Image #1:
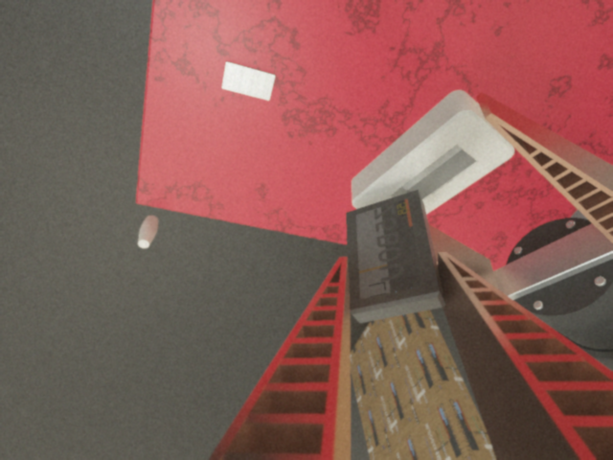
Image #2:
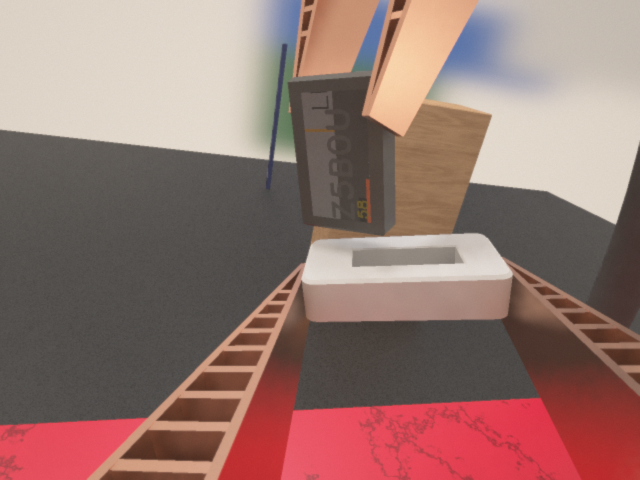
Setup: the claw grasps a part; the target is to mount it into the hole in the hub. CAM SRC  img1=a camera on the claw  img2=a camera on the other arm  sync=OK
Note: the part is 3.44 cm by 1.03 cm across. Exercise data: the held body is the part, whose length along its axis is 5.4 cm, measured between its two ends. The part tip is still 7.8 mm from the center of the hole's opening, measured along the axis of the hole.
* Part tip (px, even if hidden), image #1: (384, 206)
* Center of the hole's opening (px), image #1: (431, 180)
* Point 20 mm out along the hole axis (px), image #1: (439, 211)
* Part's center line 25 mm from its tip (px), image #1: (389, 248)
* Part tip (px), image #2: (348, 226)
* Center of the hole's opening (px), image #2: (405, 255)
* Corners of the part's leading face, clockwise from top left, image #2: (307, 225), (317, 218), (390, 228), (382, 236)
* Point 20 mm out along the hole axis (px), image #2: (405, 202)
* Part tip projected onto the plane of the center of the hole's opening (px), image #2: (349, 245)
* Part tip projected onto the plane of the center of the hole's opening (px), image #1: (382, 194)

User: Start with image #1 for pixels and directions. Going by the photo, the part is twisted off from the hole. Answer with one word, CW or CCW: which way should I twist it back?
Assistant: CCW

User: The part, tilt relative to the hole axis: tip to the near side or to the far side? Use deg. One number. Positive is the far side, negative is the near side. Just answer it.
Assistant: 0

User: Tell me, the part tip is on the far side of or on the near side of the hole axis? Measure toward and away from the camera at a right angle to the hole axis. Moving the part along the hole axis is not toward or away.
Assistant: Far side

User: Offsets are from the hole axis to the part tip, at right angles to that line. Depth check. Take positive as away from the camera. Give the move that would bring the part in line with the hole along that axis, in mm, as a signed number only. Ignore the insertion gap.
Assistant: -3.1

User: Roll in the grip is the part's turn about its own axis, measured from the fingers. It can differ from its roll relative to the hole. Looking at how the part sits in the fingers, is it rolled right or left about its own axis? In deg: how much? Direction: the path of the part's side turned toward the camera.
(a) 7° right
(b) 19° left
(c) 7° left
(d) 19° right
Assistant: b
